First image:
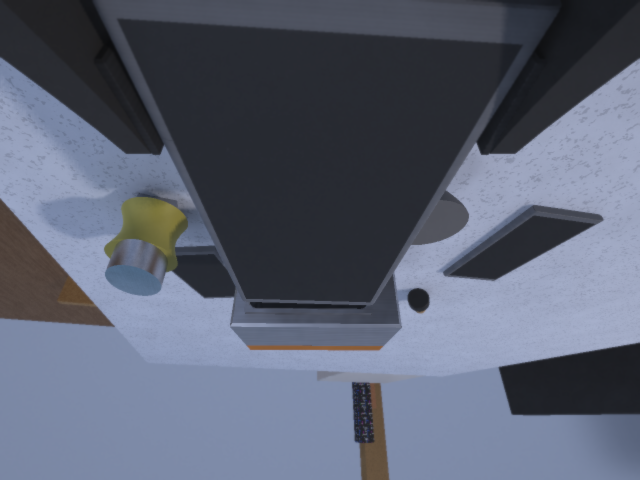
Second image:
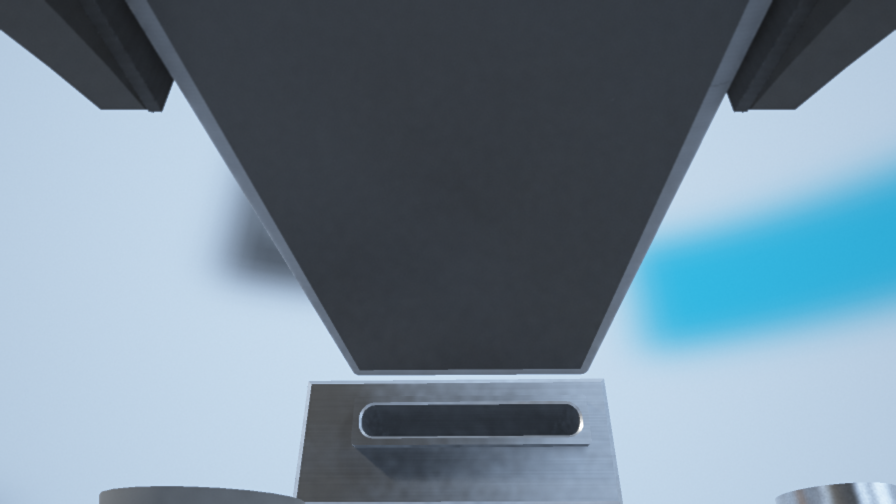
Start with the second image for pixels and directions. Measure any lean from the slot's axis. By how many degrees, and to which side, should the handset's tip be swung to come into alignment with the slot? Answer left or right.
2 degrees, left

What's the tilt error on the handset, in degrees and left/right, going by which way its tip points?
2° right

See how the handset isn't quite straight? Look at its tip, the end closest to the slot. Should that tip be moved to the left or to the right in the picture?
Left

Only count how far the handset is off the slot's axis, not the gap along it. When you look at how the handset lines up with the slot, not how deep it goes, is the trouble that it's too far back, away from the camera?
Yes

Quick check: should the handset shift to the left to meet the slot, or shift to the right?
It should shift to the right.
